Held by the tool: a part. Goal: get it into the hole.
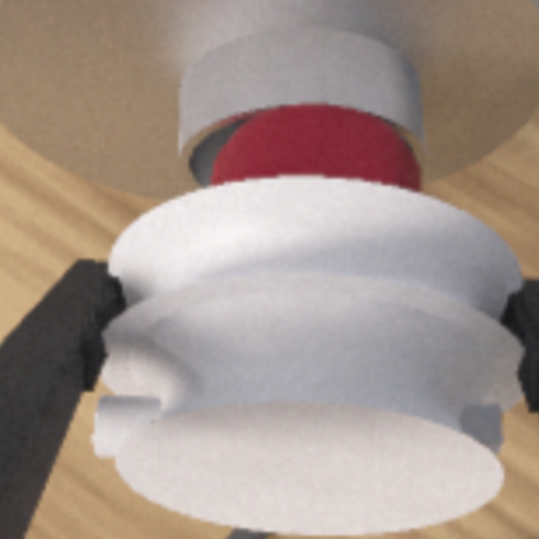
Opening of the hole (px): x=302, y=166
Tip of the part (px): x=317, y=156
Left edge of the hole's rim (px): x=189, y=168
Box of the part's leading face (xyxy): [228, 103, 407, 203]
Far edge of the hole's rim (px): x=303, y=213
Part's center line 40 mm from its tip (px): x=309, y=408
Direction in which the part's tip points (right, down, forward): [0.05, -0.79, 0.61]
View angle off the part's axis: 56.0°
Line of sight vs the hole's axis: 63.1°
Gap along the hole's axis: 1.9 mm
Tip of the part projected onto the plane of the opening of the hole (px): x=317, y=145
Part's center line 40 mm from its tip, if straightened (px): x=325, y=420

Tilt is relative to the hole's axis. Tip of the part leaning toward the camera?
No

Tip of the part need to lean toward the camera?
Yes

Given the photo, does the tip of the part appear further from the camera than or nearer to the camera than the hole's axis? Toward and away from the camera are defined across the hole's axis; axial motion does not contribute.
Nearer

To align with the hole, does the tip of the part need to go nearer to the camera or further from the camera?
Further
